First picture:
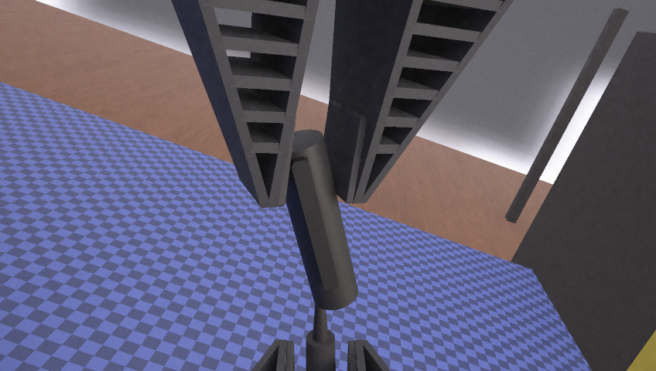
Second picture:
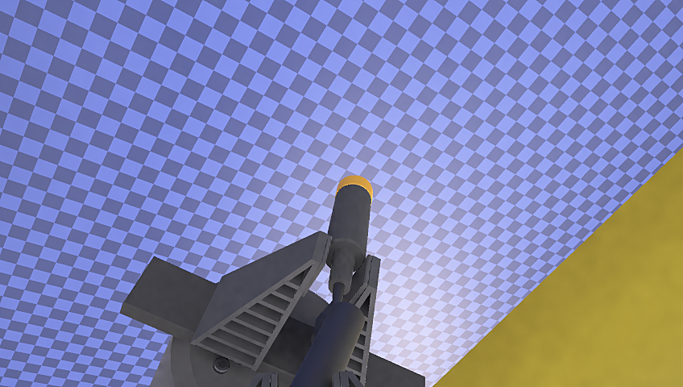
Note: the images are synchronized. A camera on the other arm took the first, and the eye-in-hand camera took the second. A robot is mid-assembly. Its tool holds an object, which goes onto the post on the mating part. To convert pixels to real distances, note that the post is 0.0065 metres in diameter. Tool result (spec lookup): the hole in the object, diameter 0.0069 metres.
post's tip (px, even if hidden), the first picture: (320, 301)
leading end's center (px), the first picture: (336, 295)
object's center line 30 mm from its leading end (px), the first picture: (301, 160)
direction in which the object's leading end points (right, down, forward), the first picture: [0.21, 0.87, 0.45]
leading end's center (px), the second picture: (347, 316)
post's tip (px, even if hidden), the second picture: (335, 309)
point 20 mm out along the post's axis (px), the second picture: (325, 373)
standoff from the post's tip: 1.0 mm
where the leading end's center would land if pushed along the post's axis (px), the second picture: (347, 313)
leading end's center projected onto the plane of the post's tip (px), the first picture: (335, 299)
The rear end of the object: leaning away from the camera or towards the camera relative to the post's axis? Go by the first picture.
towards
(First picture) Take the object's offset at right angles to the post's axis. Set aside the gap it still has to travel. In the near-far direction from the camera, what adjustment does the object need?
Move it nearer the camera.
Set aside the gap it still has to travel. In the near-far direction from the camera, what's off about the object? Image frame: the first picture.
It's too far from the camera.
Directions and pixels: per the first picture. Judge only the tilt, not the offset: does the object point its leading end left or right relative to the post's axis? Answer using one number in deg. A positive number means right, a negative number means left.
11.6
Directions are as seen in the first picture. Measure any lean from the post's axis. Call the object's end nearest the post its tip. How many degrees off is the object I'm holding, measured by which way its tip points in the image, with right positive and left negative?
11.6°
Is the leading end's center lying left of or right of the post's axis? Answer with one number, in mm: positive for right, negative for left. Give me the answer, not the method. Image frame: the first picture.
3.1
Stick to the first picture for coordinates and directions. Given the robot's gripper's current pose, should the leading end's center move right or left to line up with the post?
left
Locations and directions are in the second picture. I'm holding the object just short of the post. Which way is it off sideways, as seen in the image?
Right.
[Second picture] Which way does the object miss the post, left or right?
right
